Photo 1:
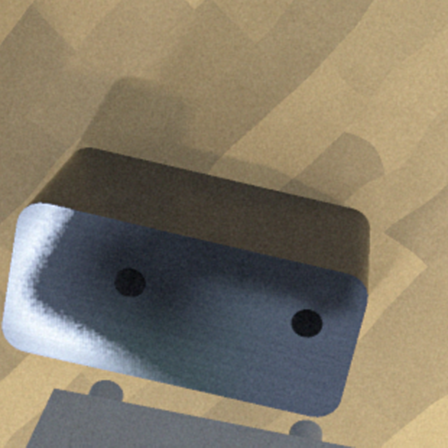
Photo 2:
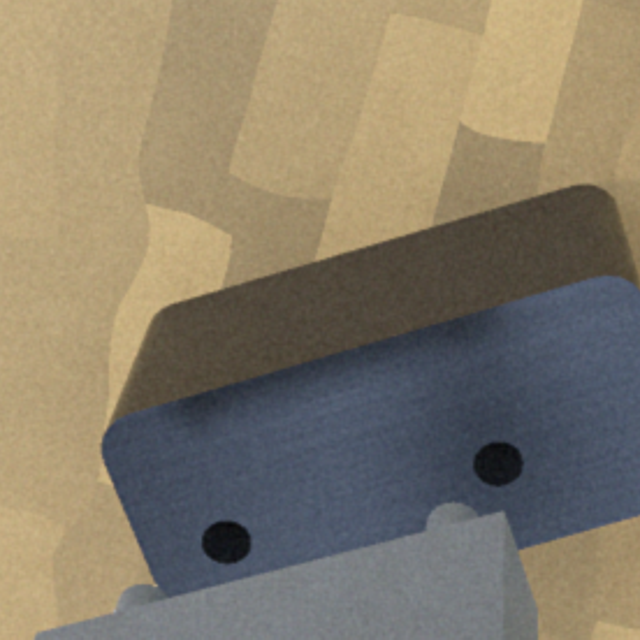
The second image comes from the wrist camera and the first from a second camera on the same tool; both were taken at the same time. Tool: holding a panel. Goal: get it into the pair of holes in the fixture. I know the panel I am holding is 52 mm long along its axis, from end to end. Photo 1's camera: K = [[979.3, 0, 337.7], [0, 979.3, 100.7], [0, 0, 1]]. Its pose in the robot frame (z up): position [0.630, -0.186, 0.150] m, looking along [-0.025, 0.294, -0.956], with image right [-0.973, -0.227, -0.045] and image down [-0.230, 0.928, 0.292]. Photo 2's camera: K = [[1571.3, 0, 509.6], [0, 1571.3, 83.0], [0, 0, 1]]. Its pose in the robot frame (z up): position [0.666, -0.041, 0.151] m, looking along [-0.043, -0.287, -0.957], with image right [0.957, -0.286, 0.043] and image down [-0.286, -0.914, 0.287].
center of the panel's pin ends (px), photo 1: [207, 411]
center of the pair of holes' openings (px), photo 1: [218, 303]
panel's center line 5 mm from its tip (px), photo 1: [202, 435]
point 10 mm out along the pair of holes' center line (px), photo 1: [206, 339]
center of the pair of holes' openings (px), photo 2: [362, 503]
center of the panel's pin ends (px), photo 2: [298, 562]
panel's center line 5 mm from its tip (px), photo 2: [290, 600]
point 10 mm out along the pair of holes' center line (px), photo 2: [356, 566]
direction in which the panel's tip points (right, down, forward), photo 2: [0.00, -0.30, 0.95]
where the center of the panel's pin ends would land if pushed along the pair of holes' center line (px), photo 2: [314, 455]
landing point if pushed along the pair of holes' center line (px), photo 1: [227, 343]
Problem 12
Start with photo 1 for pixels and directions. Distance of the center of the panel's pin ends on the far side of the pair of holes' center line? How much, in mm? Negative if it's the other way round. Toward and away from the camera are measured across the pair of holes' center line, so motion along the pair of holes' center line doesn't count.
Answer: 5.9
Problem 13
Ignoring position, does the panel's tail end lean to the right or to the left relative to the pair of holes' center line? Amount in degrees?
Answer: 2.6° right
